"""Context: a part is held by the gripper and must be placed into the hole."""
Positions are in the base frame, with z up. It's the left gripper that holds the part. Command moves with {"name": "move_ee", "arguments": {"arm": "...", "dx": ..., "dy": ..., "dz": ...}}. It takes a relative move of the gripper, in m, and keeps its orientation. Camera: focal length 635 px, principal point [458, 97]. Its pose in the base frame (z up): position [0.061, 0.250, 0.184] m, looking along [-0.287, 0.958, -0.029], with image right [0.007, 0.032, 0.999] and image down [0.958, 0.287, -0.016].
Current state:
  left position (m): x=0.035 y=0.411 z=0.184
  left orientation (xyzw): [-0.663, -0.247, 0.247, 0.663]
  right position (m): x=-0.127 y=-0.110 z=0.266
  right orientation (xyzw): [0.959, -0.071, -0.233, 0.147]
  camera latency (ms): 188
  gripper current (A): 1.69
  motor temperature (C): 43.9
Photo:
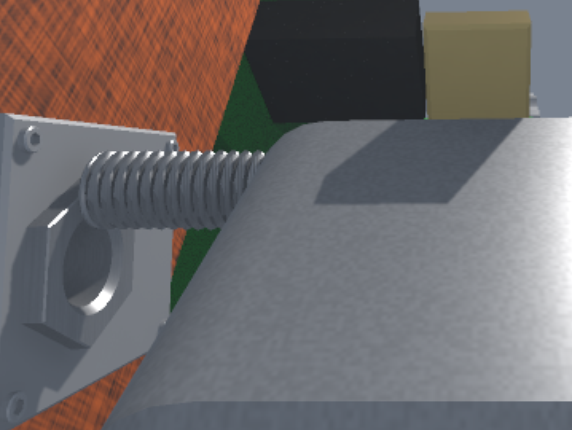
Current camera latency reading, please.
188 ms
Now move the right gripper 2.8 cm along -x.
{"name": "move_ee", "arguments": {"arm": "right", "dx": -0.028, "dy": 0.000, "dz": 0.000}}
